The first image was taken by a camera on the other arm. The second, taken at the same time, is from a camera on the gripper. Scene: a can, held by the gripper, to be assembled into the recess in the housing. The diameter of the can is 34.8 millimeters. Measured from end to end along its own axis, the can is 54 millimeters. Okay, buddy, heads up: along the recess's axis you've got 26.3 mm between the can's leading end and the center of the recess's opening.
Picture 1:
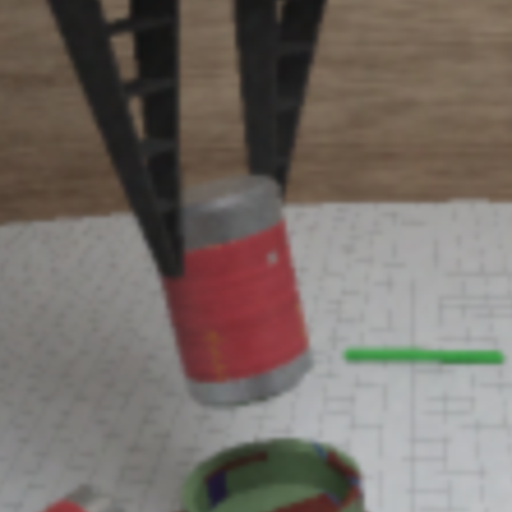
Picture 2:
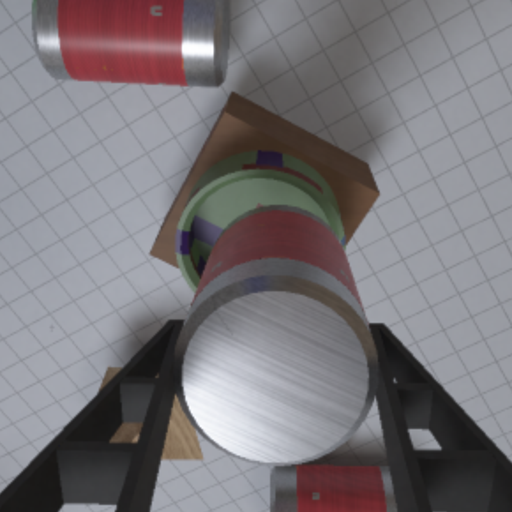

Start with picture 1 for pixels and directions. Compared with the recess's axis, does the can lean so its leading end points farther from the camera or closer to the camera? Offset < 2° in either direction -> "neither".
closer
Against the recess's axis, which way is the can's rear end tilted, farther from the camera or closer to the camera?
farther
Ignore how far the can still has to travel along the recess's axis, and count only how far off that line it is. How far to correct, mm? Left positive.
-2.4 mm
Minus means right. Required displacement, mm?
-2.4 mm
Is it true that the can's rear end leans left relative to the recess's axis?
yes
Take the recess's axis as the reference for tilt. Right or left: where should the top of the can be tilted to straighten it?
right
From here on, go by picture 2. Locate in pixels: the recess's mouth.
(260, 249)
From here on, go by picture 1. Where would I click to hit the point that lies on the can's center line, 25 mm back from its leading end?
(232, 297)
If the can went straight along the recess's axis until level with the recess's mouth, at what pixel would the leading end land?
(261, 467)
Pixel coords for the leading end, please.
(252, 383)
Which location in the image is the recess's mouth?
(271, 483)
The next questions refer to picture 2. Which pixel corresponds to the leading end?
(278, 269)
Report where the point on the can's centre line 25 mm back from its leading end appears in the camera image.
(277, 309)
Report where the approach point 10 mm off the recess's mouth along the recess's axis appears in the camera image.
(258, 265)
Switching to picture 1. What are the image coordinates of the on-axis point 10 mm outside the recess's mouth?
(268, 451)
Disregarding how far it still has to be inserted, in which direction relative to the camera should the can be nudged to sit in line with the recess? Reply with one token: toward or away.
toward
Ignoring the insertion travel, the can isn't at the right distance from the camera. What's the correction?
Bring it closer to the camera.
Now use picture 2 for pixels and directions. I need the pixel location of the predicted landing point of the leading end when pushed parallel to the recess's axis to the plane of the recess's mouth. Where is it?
(278, 225)
